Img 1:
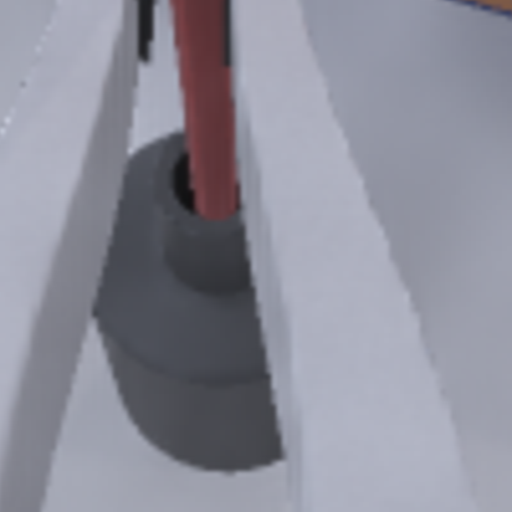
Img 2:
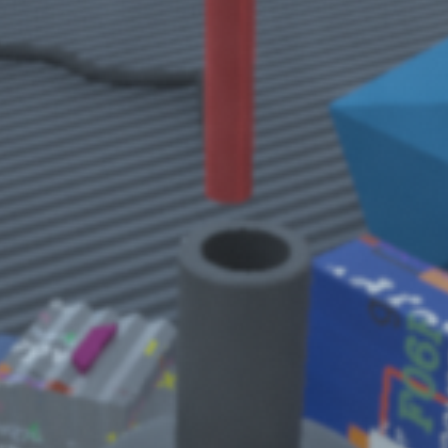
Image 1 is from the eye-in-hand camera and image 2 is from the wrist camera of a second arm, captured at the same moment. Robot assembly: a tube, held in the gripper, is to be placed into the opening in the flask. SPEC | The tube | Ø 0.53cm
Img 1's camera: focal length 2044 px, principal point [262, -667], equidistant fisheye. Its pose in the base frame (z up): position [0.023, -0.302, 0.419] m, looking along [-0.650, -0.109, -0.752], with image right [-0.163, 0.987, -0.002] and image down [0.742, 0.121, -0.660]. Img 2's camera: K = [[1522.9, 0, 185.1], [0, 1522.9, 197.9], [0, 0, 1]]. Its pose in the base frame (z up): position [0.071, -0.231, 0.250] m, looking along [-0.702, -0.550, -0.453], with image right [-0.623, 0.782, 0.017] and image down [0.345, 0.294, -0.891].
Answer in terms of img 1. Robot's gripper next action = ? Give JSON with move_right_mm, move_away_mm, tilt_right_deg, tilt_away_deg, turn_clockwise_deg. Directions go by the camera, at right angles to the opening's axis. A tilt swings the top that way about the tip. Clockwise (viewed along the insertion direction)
{"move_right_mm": -0.1, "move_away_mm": 6.1, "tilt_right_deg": 0, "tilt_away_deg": 3, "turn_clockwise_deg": 0}
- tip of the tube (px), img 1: [216, 200]
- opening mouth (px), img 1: [213, 179]
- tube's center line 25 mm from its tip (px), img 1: [211, 146]
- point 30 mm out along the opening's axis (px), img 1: [207, 101]
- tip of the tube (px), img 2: [228, 191]
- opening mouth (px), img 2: [245, 249]
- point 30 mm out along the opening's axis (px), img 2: [255, 6]
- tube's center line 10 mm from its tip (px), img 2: [229, 110]
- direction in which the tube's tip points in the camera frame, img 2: [0.01, 0.87, 0.49]
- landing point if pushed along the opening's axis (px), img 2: [226, 273]
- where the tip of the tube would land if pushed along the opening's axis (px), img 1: [218, 223]
